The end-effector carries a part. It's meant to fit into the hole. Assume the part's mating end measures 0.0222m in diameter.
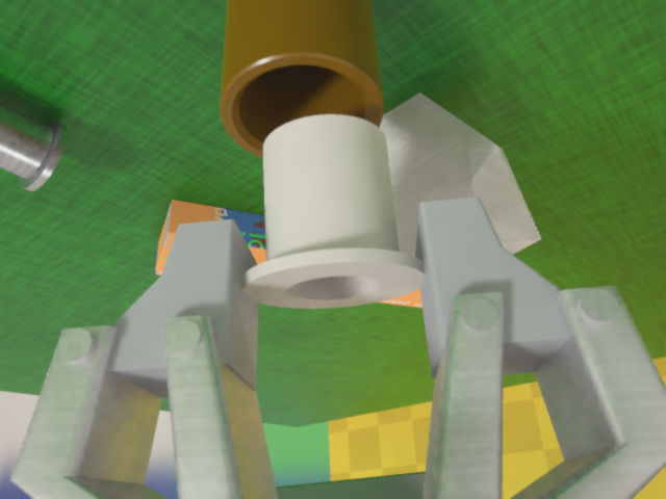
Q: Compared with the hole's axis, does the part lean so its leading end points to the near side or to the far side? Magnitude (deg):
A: 9 degrees to the near side
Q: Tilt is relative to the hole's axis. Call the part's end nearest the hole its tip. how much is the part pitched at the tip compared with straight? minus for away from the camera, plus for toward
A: +9°
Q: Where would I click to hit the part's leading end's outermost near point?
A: (325, 114)
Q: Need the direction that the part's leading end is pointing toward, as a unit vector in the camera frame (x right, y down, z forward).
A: [-0.07, -0.95, 0.31]
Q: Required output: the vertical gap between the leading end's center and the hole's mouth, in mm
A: 6
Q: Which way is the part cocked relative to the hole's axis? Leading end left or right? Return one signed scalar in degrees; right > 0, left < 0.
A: -1
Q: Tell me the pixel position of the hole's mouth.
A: (302, 118)
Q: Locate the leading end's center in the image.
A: (325, 148)
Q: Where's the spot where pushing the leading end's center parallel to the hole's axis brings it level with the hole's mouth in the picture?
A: (323, 123)
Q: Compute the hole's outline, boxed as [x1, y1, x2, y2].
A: [238, 70, 366, 156]
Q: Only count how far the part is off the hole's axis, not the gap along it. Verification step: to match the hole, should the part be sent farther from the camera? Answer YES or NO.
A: NO
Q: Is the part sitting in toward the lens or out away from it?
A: out
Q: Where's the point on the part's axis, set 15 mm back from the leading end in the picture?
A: (330, 226)
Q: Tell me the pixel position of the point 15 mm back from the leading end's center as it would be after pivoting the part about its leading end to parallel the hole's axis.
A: (328, 220)
